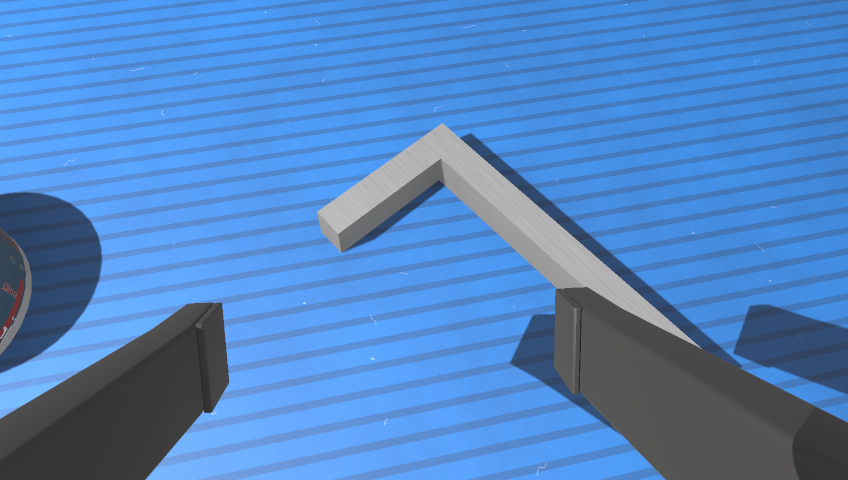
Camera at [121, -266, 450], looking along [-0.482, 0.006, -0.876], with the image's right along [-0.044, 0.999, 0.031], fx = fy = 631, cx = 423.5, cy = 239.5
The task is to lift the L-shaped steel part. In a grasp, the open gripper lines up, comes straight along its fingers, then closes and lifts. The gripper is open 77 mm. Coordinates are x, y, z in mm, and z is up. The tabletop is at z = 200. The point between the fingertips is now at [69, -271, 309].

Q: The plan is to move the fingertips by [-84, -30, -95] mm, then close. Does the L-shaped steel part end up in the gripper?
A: No

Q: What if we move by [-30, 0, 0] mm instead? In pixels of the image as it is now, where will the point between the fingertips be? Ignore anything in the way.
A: [400, 226]

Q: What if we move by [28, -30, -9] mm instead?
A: [253, 458]

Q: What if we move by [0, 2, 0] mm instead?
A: [400, 335]
